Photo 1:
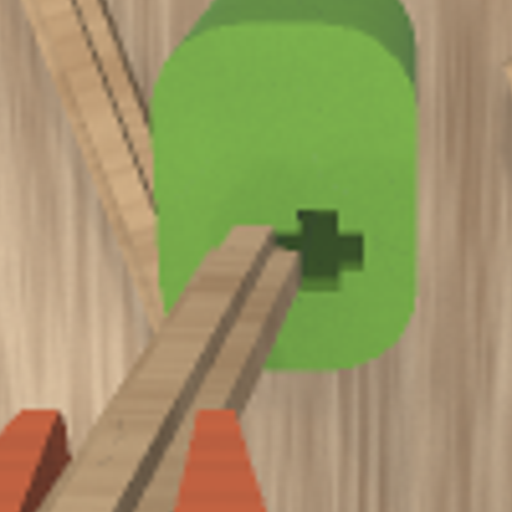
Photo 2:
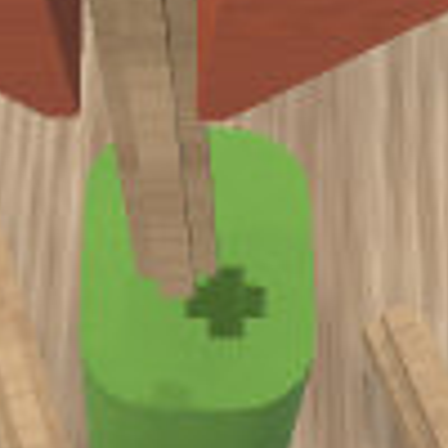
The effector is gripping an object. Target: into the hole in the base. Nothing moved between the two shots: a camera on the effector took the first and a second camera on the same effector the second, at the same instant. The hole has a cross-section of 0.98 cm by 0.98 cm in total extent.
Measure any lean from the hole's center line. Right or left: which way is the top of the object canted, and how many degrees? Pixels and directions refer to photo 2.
Left, 5 degrees
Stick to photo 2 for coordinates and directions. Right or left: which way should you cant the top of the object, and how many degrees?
Right, 5 degrees
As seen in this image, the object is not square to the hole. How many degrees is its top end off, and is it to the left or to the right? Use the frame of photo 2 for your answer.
5 degrees, to the left
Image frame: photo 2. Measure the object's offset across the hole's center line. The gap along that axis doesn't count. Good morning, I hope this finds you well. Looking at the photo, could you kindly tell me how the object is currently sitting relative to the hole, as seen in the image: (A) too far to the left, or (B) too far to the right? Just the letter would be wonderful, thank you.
A
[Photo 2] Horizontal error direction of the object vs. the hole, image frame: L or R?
L
